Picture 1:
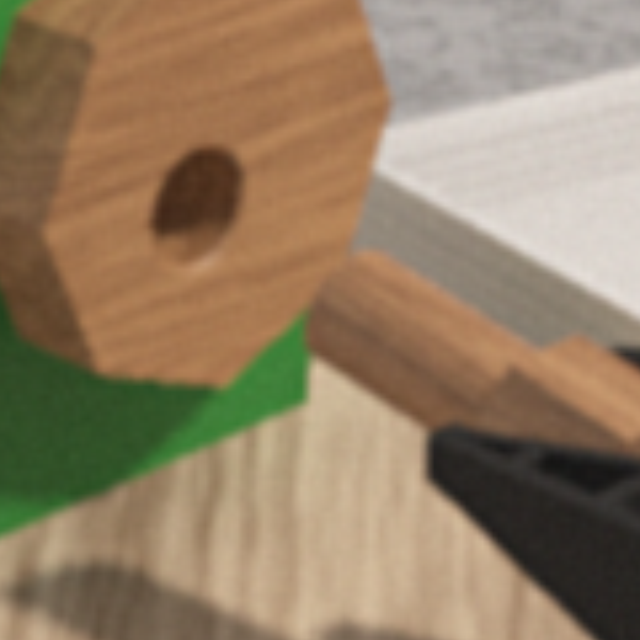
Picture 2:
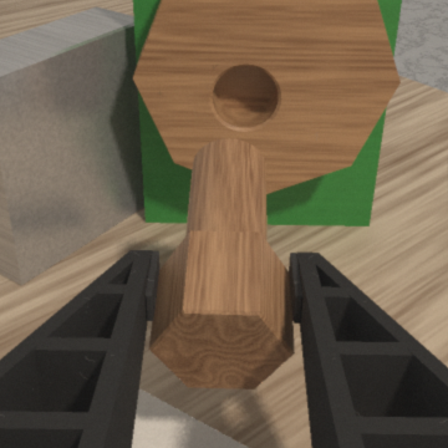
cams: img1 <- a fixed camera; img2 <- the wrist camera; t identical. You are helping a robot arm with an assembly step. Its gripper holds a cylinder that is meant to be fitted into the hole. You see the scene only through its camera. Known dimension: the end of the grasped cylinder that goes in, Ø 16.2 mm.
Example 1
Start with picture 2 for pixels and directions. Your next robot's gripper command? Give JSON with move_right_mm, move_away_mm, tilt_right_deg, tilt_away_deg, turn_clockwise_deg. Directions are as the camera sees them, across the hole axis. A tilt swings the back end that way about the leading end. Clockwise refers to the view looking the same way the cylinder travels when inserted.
{"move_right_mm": 3.9, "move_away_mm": -2.8, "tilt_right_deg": 1, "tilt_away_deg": -10, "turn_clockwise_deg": 0}
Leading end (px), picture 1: [348, 305]
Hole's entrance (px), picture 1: [198, 209]
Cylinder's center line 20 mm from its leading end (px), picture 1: [460, 377]
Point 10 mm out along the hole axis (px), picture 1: [251, 229]
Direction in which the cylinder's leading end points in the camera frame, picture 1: [-0.64, -0.46, 0.62]
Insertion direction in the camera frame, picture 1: [-0.66, -0.30, 0.69]
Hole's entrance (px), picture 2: [245, 98]
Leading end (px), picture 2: [229, 168]
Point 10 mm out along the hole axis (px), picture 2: [245, 115]
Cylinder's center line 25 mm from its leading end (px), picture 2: [225, 248]
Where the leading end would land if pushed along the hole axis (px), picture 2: [230, 109]
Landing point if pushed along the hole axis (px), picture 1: [178, 236]
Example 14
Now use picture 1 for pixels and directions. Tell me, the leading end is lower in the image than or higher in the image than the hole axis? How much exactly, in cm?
0.4 cm lower
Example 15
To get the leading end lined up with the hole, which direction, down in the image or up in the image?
Up
